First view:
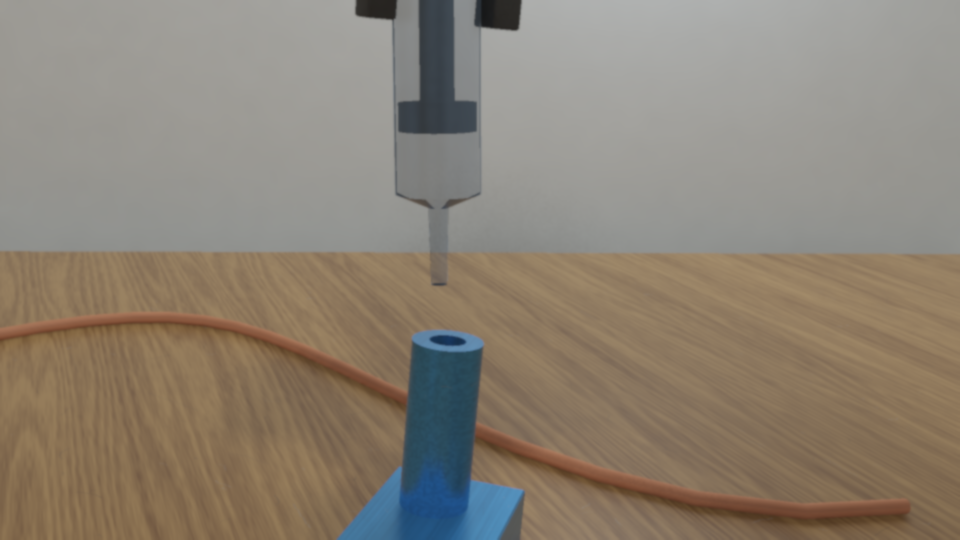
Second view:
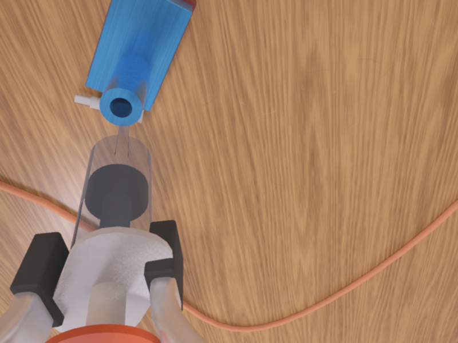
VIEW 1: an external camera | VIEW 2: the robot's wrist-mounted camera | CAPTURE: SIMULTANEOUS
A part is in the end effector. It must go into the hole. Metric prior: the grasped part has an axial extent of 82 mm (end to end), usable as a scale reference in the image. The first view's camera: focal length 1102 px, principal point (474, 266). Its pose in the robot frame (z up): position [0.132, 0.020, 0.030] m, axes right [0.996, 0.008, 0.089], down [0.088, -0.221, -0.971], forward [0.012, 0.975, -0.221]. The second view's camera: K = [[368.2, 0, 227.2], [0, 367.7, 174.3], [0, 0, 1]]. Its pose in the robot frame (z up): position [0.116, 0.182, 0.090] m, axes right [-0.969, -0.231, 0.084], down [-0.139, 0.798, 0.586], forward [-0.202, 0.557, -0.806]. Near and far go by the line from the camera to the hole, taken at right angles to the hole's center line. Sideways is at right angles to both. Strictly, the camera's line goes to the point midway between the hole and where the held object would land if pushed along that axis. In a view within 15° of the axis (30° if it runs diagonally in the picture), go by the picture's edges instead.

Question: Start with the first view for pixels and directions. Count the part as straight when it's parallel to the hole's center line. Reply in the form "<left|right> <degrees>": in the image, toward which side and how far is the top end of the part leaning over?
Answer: left 5
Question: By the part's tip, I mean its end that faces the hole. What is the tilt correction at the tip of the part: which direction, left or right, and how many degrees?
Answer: Left, 5°
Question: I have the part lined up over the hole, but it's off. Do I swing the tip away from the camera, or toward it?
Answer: Away from the camera.
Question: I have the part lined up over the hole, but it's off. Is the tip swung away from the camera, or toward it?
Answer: Toward the camera.
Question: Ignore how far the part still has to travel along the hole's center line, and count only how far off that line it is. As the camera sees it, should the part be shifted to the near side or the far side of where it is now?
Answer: the near side
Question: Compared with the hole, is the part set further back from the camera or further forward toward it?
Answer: Further back
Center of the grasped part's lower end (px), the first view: (439, 284)
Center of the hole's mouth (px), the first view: (447, 340)
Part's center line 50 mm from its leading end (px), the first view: (436, 45)
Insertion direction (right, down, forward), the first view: [-0.09, 0.97, 0.22]
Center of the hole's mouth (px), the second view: (121, 107)
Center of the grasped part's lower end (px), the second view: (124, 127)
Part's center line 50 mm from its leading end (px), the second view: (114, 233)
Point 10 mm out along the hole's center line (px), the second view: (116, 120)
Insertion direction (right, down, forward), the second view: [-0.08, -0.59, 0.81]
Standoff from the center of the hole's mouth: 11.9 mm
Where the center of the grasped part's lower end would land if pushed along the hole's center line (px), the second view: (128, 111)
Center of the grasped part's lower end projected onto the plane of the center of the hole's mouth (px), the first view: (434, 337)
